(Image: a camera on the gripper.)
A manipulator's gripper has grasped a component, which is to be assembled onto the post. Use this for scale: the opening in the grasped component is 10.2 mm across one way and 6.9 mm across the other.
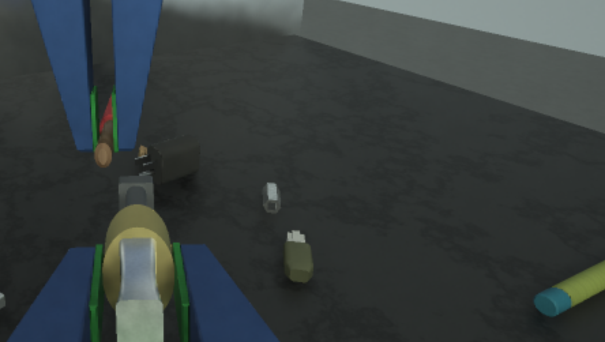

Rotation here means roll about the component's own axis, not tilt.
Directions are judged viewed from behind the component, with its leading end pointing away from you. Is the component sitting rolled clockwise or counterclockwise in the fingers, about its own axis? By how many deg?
0 degrees
